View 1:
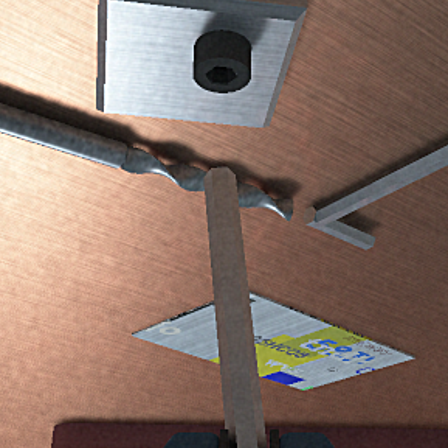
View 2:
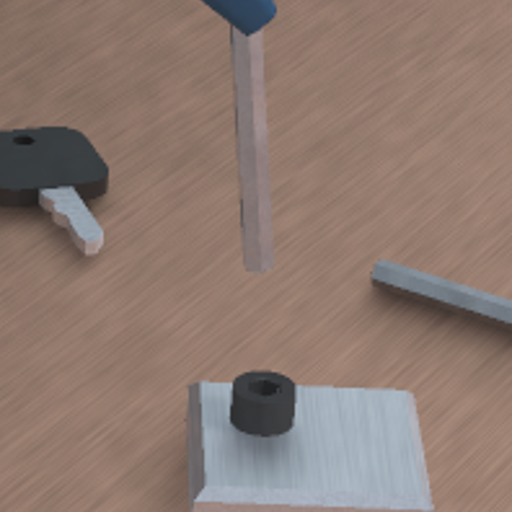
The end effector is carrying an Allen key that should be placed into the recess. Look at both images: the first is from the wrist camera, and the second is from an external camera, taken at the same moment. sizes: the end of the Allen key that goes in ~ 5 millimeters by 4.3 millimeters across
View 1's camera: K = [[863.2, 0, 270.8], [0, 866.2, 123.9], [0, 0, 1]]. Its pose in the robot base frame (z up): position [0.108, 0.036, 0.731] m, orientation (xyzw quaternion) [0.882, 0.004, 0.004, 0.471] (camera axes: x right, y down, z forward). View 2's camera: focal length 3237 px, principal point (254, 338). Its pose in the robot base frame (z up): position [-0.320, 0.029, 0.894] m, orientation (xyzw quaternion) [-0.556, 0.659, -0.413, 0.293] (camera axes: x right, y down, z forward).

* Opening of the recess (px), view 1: (221, 76)
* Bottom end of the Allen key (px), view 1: (219, 174)
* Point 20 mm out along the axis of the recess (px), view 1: (218, 177)
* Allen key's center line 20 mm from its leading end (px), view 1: (230, 288)
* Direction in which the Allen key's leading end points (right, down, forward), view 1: [-0.12, -0.77, 0.63]
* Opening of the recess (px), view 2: (264, 386)
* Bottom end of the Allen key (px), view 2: (258, 267)
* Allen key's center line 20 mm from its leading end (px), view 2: (252, 144)
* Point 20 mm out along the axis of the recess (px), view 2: (274, 273)
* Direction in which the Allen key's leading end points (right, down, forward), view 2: [0.05, 0.91, 0.41]
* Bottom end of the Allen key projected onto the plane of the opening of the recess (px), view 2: (248, 386)
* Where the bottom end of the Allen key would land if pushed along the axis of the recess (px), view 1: (222, 67)
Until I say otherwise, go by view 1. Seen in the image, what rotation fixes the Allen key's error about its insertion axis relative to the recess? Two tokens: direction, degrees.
clockwise 9
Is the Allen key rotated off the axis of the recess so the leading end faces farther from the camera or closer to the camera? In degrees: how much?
6° farther
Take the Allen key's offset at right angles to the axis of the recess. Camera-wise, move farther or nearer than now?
Farther
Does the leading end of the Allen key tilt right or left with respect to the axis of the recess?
Left
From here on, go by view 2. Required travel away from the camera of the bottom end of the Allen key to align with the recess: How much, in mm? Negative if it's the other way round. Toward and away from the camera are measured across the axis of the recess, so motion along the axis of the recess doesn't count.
0.4
